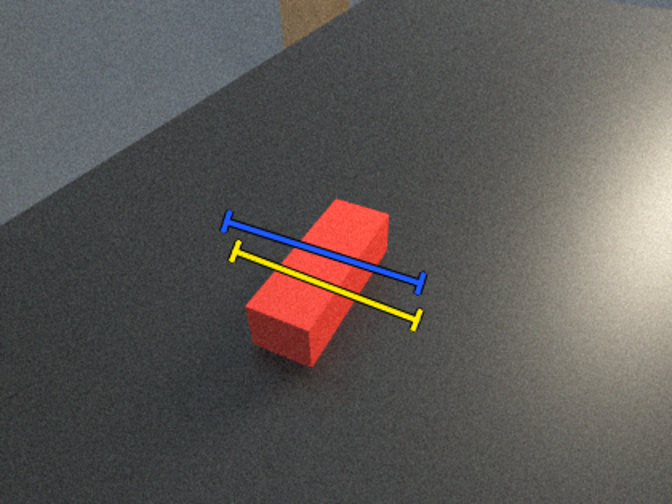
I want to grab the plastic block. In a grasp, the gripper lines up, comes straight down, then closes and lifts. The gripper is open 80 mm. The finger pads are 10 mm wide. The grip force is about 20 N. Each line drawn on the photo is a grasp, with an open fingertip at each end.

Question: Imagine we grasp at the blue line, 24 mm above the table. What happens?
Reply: The fingers miss it, and close on air.
